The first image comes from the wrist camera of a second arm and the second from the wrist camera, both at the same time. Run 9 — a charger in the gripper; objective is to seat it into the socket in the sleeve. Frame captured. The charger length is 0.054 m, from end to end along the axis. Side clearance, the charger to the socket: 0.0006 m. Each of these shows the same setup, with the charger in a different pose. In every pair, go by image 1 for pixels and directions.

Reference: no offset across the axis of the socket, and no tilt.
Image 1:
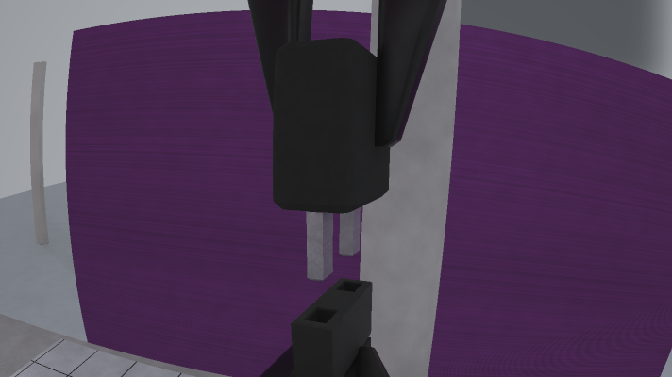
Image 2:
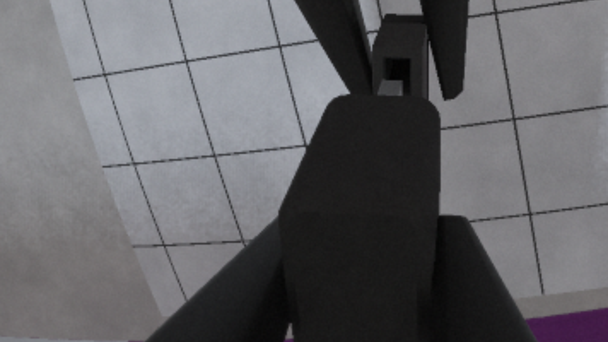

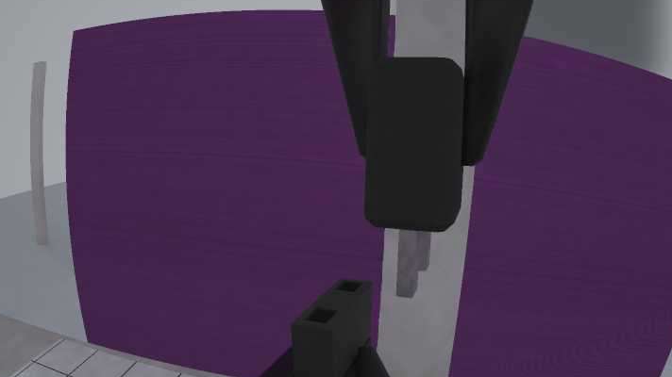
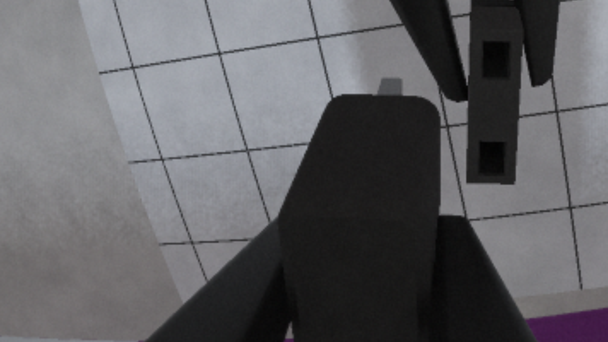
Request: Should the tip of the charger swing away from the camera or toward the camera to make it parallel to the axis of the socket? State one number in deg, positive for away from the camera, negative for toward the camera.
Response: +1

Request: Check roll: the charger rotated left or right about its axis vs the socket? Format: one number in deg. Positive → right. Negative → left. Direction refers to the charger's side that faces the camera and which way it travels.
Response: 0

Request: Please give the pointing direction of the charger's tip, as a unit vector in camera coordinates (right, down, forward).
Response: [-0.04, 0.97, 0.24]

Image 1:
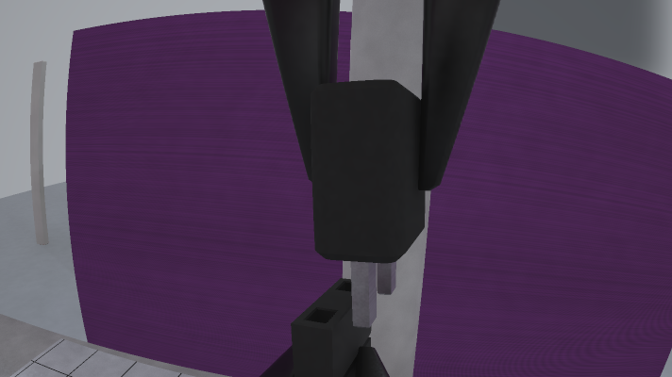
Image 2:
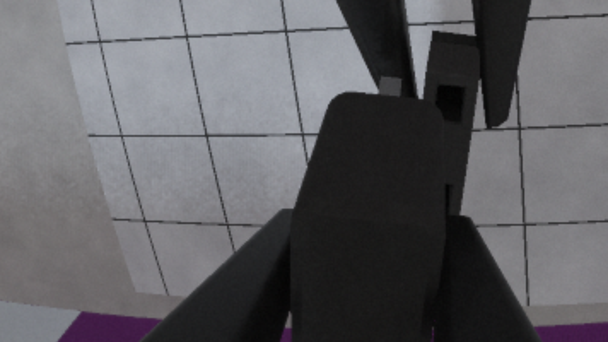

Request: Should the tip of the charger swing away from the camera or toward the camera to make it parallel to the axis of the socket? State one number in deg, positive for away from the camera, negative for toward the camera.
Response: +1

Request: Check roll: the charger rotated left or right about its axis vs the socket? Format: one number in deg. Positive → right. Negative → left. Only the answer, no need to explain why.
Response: 0

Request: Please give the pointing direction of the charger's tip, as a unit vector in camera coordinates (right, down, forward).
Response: [0.01, 0.97, 0.24]

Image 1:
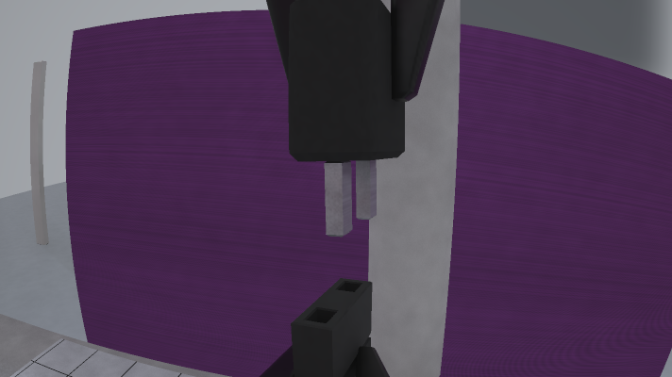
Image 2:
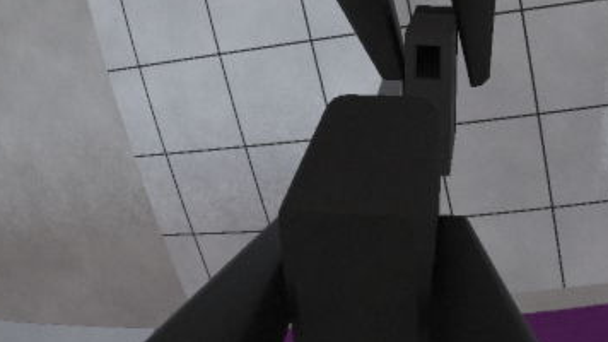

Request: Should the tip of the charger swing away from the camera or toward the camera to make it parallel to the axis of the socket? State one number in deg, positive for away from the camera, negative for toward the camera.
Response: +1

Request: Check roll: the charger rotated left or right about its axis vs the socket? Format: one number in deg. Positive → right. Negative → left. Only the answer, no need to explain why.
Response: 0

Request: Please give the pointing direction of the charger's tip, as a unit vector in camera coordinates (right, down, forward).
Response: [0.00, 0.97, 0.24]
